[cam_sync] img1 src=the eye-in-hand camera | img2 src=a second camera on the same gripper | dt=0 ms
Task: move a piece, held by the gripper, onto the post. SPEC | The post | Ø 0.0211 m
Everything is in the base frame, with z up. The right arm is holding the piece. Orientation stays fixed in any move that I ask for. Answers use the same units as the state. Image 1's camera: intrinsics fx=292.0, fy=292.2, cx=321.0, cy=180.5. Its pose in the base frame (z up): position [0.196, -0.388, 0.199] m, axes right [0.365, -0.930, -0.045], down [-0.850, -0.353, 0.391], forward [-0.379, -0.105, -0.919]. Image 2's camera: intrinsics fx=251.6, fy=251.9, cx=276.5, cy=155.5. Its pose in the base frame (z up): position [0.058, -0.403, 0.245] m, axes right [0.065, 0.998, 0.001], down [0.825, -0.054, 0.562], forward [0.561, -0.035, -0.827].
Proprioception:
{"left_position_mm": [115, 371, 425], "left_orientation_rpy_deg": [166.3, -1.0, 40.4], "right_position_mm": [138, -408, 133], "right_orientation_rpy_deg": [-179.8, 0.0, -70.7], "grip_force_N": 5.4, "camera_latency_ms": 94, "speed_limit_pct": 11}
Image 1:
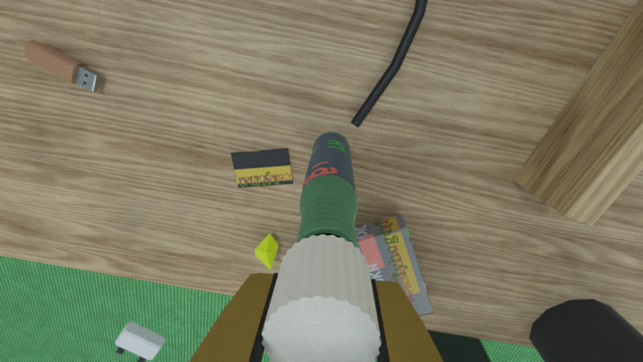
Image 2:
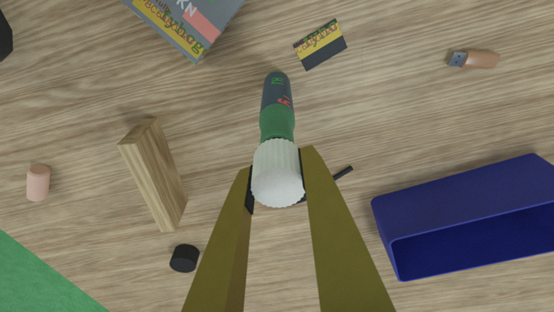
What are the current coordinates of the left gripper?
[115, 371, 425]

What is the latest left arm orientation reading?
[166.3, -1.0, 40.4]

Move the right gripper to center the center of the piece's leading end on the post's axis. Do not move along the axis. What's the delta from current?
[0, 0, 0]
